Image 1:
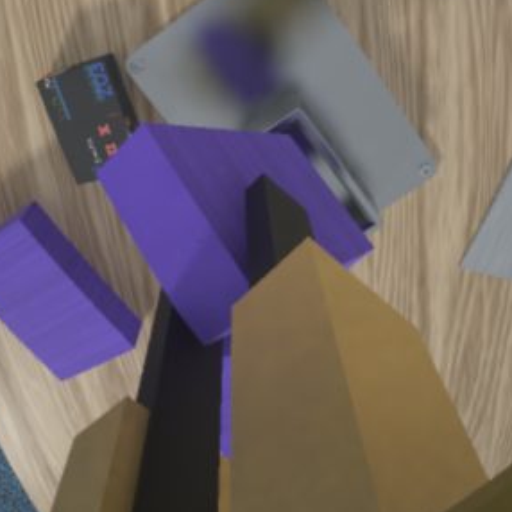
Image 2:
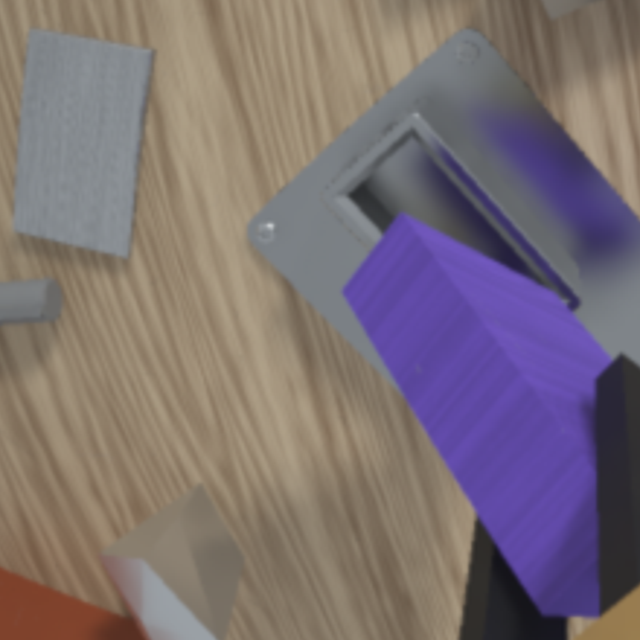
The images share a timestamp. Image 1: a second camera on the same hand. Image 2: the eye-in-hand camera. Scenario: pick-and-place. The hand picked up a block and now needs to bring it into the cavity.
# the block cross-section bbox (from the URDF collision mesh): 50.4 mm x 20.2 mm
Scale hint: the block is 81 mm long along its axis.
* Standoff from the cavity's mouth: 19.6 mm
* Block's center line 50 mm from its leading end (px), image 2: (576, 452)
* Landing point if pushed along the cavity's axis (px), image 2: (462, 261)
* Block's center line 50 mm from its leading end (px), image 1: (238, 221)
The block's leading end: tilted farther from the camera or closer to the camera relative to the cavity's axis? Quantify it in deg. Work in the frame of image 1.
Farther, 26.9 degrees
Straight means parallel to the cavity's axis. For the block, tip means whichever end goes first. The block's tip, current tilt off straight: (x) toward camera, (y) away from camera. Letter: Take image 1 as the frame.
y
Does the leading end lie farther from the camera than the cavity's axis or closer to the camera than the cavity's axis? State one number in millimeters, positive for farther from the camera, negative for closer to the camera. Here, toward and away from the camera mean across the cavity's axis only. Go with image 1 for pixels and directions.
-3.3
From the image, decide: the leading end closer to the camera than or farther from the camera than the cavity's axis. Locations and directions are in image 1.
Closer
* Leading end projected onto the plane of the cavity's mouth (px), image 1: (306, 184)
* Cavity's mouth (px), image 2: (452, 249)
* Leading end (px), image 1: (310, 207)
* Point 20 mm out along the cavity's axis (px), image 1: (316, 215)
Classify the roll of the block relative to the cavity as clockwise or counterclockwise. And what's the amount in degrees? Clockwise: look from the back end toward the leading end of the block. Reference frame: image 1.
Counterclockwise, 9.0 degrees
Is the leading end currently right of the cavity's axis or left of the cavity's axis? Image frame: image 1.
Left
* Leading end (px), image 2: (456, 292)
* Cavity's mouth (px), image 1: (311, 191)
